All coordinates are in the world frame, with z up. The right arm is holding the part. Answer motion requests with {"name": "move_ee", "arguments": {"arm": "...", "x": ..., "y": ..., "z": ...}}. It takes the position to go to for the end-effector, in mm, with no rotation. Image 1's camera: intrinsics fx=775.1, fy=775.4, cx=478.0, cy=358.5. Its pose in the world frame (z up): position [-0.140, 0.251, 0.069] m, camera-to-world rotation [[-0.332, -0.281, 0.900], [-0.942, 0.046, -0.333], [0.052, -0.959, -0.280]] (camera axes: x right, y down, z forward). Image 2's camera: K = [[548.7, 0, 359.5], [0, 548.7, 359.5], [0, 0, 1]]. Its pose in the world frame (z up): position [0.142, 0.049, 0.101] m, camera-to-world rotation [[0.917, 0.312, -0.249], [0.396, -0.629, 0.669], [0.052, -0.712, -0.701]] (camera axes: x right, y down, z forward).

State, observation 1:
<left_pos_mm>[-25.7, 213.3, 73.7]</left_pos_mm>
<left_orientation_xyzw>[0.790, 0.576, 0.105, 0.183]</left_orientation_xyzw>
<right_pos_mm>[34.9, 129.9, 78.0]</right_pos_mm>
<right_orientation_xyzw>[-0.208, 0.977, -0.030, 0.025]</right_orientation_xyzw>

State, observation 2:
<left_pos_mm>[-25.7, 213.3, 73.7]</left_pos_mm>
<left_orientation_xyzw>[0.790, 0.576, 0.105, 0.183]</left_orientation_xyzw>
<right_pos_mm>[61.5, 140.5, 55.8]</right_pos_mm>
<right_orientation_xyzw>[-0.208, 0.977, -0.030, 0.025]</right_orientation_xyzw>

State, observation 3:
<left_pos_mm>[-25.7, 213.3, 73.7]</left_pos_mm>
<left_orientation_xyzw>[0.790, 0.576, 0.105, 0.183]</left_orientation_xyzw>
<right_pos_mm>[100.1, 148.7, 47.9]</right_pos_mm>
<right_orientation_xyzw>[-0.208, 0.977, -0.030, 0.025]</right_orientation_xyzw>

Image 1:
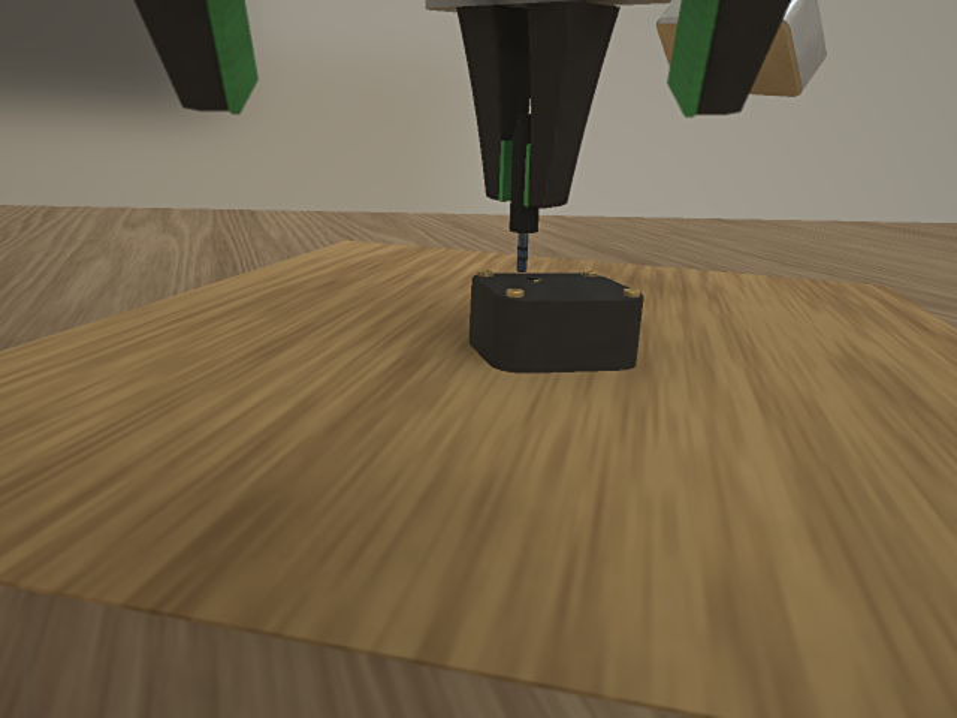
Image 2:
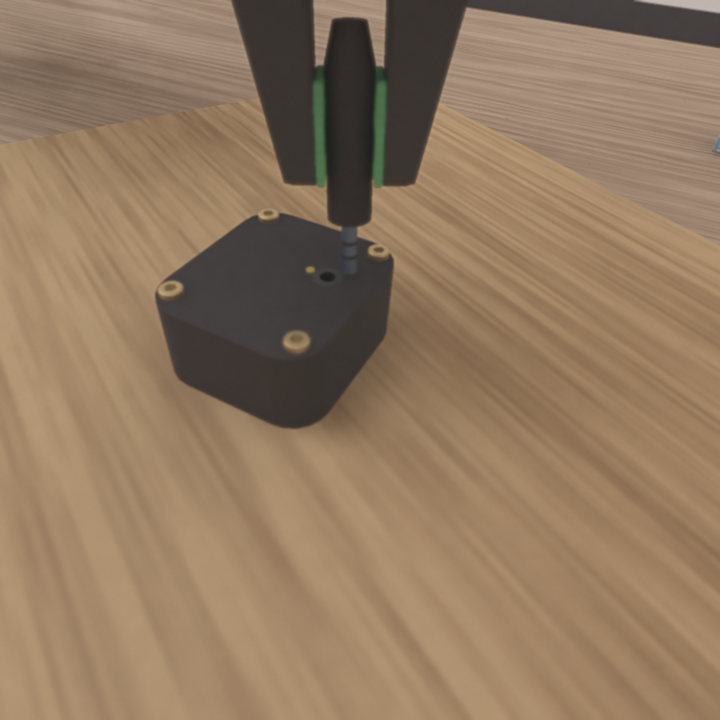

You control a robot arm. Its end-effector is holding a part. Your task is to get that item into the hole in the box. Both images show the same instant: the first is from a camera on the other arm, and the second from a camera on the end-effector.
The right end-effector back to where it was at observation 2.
{"name": "move_ee", "arguments": {"arm": "right", "x": 61.5, "y": 140.5, "z": 55.8}}

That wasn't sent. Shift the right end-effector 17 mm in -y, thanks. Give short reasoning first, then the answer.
Now at [100.1, 148.7, 47.9]
Move by [0.0, -17.0, 0.0]
x: 100.1 + 0.0 = 100.1
y: 148.7 - 17.0 = 131.7
z: 47.9 + 0.0 = 47.9
Final answer: {"name": "move_ee", "arguments": {"arm": "right", "x": 100.1, "y": 131.7, "z": 47.9}}

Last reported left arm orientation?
[0.790, 0.576, 0.105, 0.183]
